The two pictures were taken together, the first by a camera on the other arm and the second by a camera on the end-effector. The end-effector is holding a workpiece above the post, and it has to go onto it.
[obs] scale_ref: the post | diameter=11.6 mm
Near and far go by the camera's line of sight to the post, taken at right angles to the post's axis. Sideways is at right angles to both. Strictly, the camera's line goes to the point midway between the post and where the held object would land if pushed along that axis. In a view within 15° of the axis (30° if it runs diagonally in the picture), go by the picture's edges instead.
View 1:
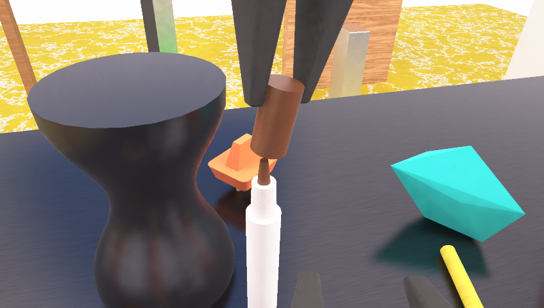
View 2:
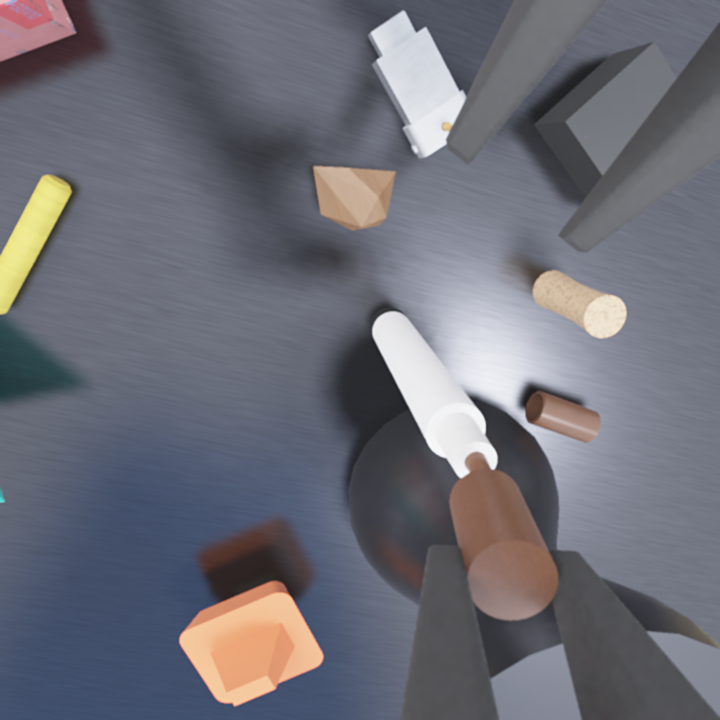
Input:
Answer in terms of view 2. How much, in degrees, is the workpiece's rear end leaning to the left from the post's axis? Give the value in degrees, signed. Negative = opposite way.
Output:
6

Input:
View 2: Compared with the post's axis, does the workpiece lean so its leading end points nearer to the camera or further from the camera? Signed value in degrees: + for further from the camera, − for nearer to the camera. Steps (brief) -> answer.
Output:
If it were straight, the workpiece would be seen about 37° from end-on
It's seen about 28° from end-on
Its rear end leans 37 - 28 = 9° nearer to the camera, so its leading end points further from the camera
Final answer: 9

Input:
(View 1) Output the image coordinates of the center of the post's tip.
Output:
(264, 160)

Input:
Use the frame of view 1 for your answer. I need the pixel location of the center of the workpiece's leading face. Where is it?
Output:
(268, 149)

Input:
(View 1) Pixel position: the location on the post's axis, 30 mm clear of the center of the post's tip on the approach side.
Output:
(265, 92)

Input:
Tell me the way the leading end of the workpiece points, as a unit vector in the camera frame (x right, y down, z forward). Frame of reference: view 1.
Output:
[-0.21, 0.82, 0.53]

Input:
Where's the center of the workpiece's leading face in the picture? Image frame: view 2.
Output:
(485, 500)

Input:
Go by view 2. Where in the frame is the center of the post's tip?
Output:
(490, 485)

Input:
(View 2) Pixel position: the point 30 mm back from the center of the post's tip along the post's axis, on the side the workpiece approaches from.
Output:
(546, 573)

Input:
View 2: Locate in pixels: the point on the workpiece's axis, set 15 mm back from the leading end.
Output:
(497, 536)

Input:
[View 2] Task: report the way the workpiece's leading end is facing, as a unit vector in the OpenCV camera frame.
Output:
[0.05, -0.23, 0.97]

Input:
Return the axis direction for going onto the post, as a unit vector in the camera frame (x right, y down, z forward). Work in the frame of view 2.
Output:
[-0.12, -0.31, 0.94]

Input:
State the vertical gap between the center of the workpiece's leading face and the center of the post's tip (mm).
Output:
4.0

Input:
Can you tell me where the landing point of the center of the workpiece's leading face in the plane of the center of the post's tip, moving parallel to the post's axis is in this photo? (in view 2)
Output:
(479, 491)

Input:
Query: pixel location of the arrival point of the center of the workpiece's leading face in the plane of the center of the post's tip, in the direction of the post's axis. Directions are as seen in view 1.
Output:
(268, 157)
